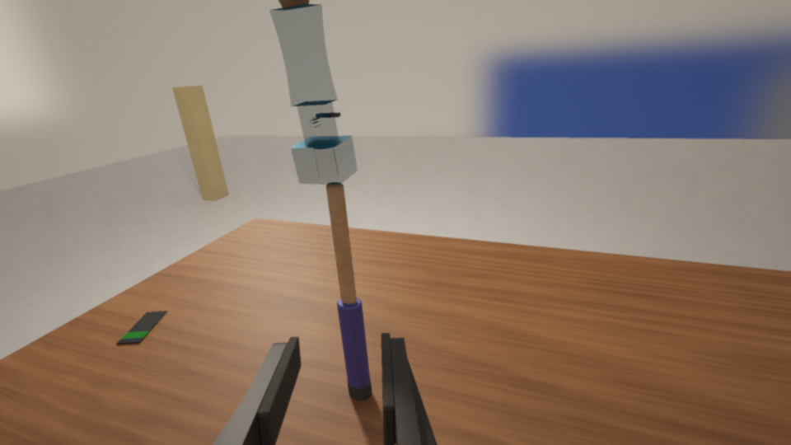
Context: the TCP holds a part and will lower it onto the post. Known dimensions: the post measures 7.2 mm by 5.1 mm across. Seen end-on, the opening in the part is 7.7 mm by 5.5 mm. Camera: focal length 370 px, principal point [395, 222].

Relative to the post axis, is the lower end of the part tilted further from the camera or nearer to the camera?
further
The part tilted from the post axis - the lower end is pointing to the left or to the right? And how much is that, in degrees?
right, 3°
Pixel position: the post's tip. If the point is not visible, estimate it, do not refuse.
[334, 183]
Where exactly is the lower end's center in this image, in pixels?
[329, 177]
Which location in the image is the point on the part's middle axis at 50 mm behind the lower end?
[299, 26]
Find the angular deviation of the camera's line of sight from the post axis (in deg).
74°
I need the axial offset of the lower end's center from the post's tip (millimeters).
2 mm
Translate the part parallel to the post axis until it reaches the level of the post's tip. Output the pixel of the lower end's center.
[329, 183]
